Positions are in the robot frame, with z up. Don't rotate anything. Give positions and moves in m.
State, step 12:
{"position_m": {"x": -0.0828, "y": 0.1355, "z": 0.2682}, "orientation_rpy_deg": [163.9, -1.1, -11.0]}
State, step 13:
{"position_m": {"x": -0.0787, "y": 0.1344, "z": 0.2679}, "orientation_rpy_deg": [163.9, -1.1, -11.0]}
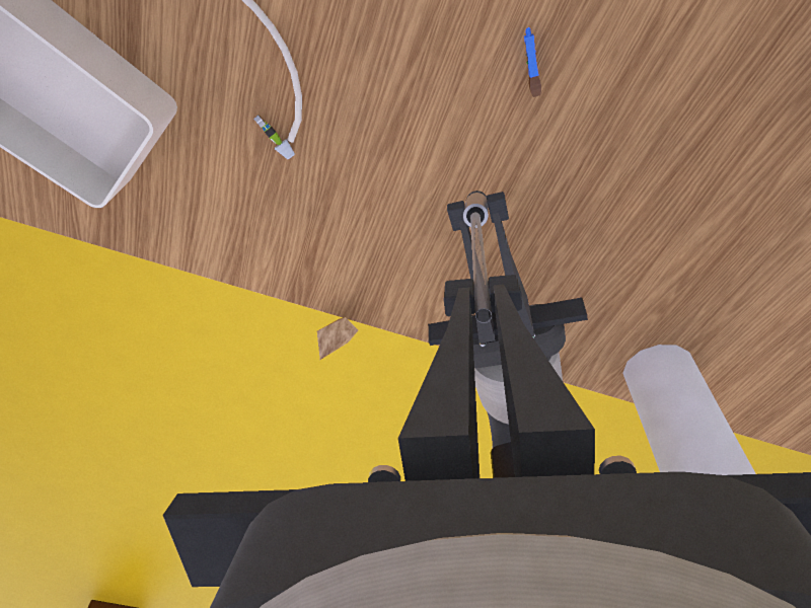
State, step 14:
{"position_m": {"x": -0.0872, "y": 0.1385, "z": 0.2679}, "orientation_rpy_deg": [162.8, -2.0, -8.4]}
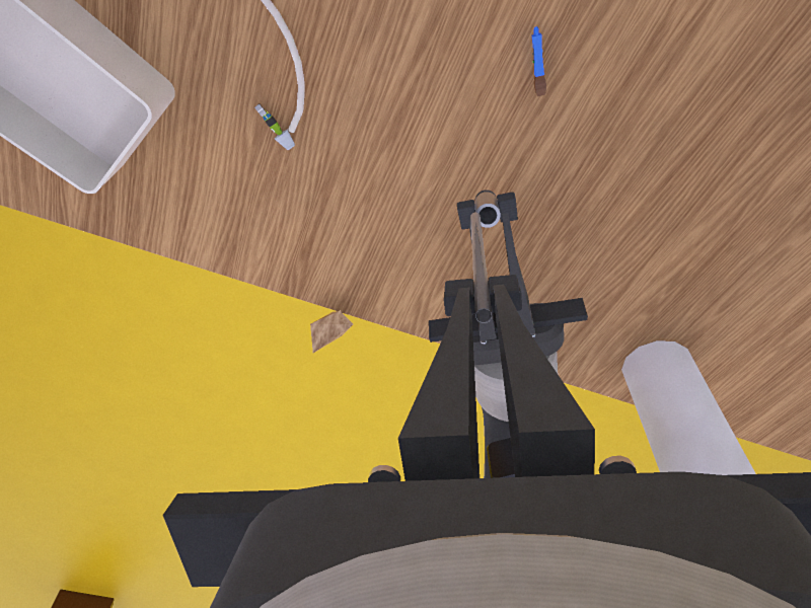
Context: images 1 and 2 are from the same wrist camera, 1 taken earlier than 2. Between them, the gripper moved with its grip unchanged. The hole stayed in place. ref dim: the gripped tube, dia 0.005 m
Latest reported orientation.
[162.8, -2.0, -8.4]
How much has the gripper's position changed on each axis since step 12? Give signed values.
{"x": -0.0044, "y": 0.0030, "z": -0.0003}
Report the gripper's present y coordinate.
0.1385
